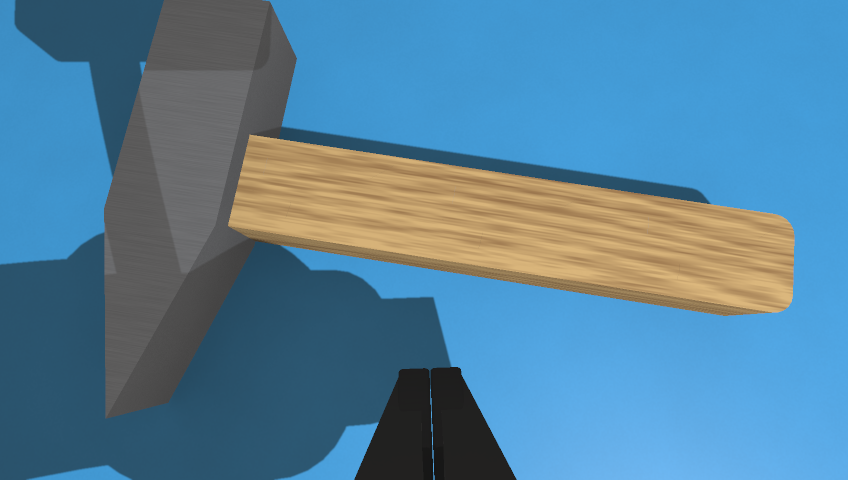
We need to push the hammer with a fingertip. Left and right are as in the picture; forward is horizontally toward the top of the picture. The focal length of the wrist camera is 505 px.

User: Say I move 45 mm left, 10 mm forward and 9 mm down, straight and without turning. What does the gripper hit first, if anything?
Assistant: Nothing

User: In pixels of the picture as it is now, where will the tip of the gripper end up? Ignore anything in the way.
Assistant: (276, 348)
